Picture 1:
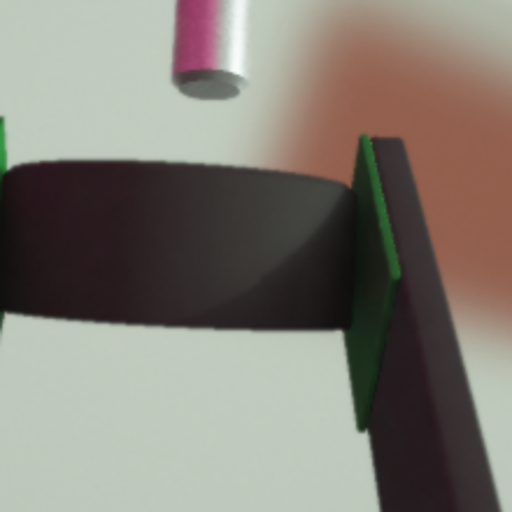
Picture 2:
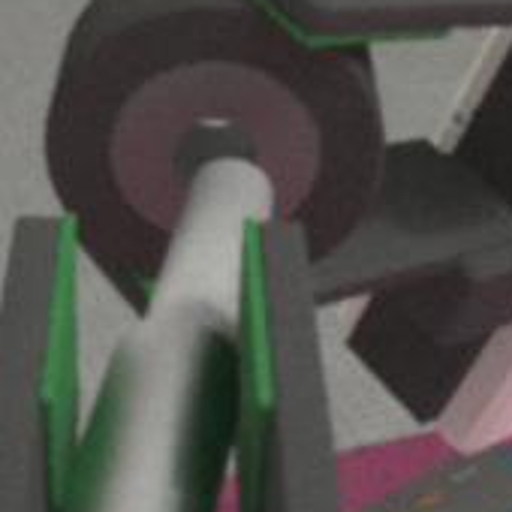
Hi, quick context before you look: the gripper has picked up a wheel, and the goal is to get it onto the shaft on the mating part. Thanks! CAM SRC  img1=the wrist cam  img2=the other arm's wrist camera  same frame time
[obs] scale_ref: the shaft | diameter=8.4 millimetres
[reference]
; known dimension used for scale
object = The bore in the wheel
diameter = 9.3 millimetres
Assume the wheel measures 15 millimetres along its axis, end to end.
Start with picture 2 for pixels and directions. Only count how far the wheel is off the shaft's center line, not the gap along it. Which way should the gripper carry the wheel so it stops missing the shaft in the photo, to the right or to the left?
It should carry it to the right.

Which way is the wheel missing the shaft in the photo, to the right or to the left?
It's missing it to the left.

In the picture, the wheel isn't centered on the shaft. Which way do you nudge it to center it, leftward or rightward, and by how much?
Rightward, 3.0 mm

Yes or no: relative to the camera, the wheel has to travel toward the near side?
Yes

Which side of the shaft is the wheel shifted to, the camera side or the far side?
The far side, 2.4 mm.

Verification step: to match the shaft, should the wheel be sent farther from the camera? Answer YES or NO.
NO

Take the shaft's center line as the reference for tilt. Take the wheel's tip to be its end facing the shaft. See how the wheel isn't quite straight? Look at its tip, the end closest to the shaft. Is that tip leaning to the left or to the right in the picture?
Right
